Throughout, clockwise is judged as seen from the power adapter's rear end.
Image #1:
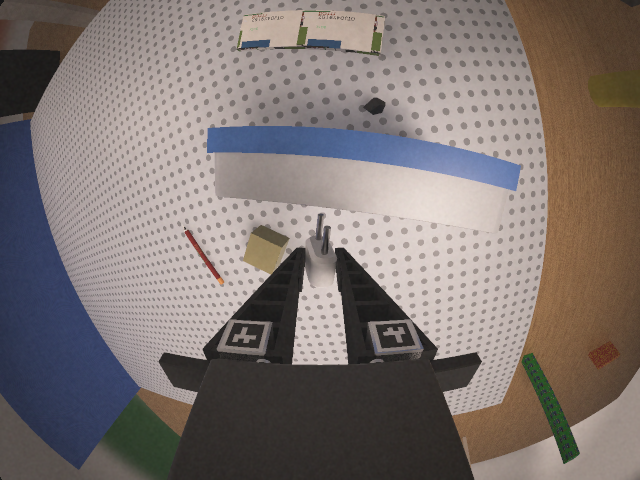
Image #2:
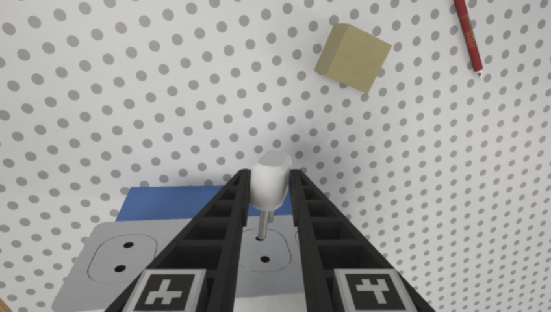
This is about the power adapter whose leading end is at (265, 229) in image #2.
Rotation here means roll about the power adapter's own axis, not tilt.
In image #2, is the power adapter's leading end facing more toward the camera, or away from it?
away

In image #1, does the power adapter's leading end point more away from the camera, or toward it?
toward

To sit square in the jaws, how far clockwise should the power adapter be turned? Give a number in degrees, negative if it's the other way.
-12
